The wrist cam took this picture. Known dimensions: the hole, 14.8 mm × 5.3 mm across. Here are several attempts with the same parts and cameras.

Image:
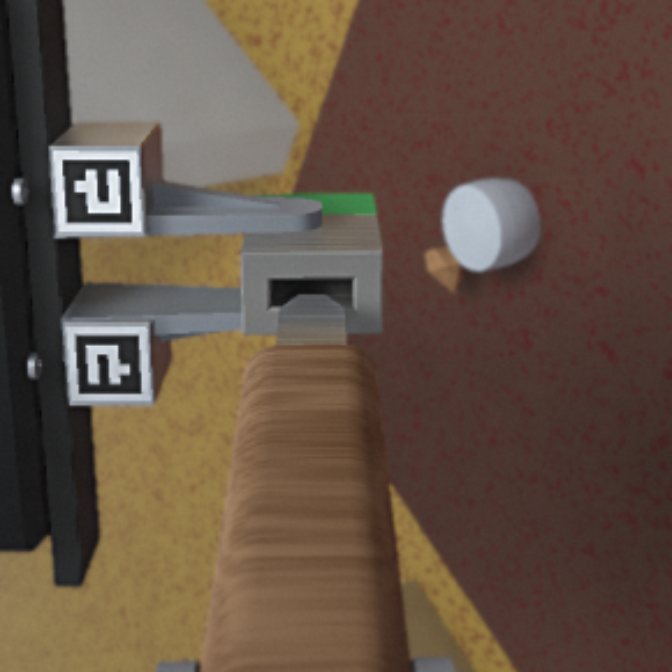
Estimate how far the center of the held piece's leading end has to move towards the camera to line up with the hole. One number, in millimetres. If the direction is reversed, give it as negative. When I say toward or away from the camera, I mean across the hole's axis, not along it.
0.0
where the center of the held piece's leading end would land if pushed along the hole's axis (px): [312, 294]

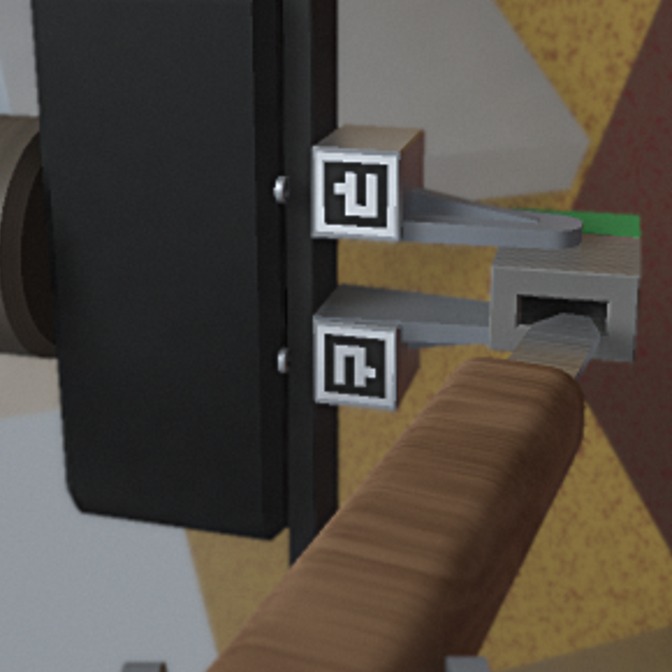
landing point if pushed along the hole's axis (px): [576, 315]

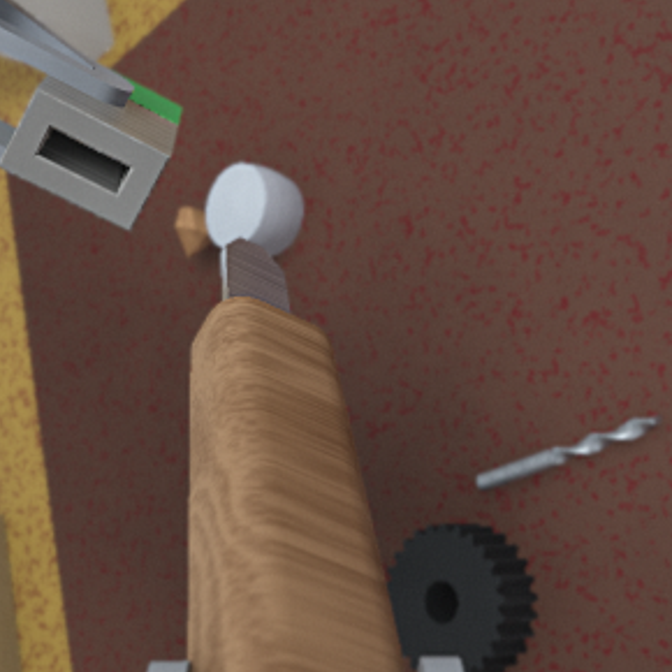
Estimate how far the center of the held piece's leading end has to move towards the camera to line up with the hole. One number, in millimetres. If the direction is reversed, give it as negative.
6.9
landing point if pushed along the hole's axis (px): [250, 235]
